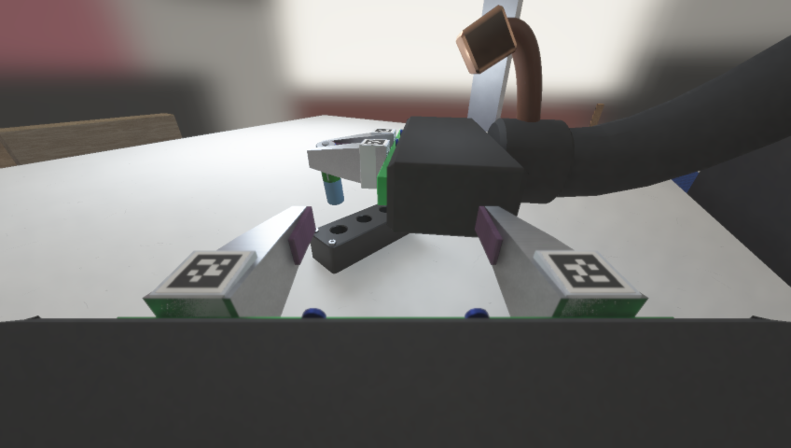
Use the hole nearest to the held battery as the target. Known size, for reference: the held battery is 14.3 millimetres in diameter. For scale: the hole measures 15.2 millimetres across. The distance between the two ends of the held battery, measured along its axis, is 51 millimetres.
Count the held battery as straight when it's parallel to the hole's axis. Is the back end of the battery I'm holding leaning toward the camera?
Yes.

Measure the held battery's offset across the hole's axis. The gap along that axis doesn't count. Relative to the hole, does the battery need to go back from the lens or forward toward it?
Back from the lens, 5.3 mm.

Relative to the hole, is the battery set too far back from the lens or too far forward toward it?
Too far forward toward the lens, 5.3 mm.

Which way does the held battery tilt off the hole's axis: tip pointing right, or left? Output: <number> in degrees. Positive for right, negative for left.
4

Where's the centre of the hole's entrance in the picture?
(338, 229)

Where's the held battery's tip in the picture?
(335, 200)

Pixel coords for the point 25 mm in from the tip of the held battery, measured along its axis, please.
(331, 174)

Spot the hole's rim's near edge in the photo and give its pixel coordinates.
(339, 233)

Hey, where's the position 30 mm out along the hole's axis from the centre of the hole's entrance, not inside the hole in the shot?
(335, 199)

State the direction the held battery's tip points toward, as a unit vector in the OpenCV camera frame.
[0.00, 0.75, 0.66]

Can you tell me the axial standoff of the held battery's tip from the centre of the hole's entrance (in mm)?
31.3

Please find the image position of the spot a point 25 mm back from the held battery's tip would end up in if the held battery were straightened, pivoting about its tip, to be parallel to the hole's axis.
(332, 171)
